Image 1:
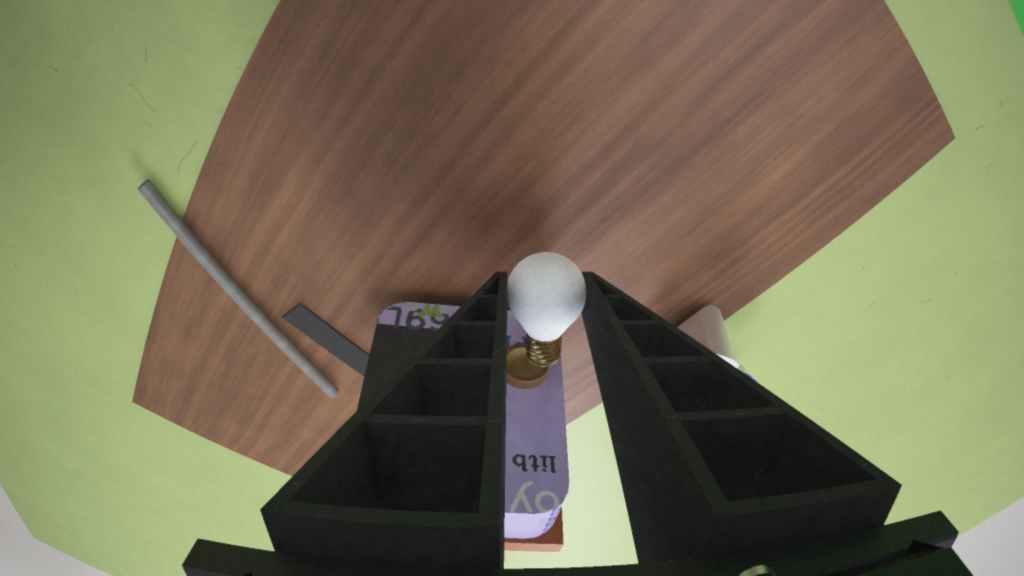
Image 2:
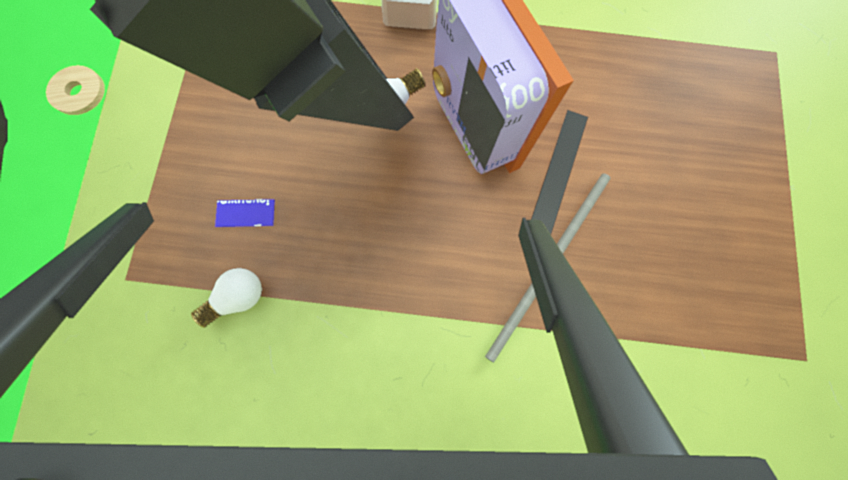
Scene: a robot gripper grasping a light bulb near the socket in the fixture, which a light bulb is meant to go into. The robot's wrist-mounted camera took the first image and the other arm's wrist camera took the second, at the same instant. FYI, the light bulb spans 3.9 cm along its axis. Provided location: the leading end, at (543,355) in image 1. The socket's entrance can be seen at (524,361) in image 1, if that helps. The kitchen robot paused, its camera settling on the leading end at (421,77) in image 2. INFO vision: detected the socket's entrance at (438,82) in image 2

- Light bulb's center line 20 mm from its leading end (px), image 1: (545,309)
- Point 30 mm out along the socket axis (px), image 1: (536,301)
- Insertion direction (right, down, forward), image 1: [-0.11, 0.73, 0.68]
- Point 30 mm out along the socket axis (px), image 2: (392,102)
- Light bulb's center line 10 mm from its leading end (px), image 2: (406,86)
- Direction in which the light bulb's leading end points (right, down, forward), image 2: [0.84, -0.54, 0.03]
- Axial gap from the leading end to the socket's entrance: 8.9 mm
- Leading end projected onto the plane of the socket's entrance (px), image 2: (435,71)
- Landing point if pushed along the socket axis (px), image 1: (539,371)
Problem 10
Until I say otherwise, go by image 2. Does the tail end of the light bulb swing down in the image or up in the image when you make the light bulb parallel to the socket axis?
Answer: Up
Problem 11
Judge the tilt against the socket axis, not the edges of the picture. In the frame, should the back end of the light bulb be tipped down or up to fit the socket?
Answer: up
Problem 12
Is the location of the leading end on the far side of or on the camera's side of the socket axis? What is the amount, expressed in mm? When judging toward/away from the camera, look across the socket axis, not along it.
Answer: 0.8 mm to the camera's side
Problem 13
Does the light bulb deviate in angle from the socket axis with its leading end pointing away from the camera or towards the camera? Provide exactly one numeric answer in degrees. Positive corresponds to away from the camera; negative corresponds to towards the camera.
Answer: -2
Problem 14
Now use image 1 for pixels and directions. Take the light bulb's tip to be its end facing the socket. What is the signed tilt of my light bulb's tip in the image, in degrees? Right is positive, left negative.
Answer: 8°
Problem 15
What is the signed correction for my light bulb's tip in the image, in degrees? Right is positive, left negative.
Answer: -8°
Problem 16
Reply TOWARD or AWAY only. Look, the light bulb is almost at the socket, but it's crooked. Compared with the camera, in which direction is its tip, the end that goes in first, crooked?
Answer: TOWARD
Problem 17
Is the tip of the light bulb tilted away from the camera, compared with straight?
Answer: No
